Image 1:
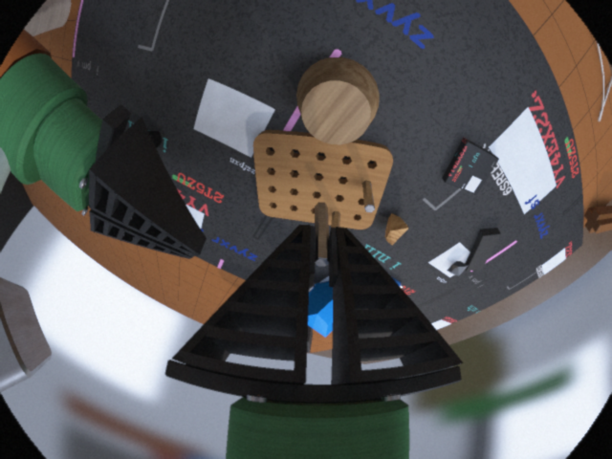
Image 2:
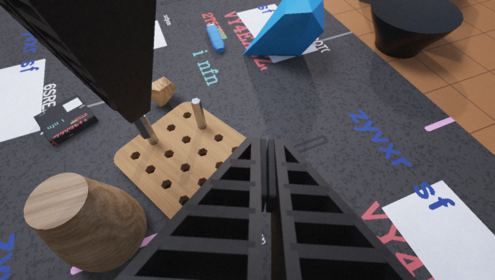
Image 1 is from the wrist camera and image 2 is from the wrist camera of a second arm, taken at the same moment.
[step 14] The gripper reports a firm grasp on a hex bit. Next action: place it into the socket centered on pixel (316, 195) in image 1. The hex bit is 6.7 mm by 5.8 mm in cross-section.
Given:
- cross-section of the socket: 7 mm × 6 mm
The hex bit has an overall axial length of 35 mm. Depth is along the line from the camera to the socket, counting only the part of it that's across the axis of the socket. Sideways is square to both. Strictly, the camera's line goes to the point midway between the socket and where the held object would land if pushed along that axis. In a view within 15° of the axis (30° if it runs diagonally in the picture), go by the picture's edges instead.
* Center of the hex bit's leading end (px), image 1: [321, 206]
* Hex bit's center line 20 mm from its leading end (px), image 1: [321, 235]
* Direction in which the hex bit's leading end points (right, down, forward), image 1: [0.04, -0.73, 0.68]
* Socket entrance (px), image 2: [202, 152]
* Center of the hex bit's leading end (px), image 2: [147, 135]
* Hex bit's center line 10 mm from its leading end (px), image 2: [139, 121]
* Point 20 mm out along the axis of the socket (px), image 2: [197, 134]
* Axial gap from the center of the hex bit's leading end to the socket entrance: 41.9 mm
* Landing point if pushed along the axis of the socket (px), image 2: [169, 173]
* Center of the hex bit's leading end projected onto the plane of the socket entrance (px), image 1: [327, 166]
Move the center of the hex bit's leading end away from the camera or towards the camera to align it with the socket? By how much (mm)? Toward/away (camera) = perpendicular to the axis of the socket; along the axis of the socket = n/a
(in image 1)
25.7 mm away
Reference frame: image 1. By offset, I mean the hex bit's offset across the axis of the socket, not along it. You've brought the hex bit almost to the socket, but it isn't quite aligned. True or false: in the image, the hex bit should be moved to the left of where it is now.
True
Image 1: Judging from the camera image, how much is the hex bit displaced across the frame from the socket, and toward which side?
3.9 mm toward the right
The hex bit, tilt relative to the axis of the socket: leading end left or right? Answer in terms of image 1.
Left
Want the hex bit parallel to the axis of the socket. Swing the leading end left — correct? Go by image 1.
No
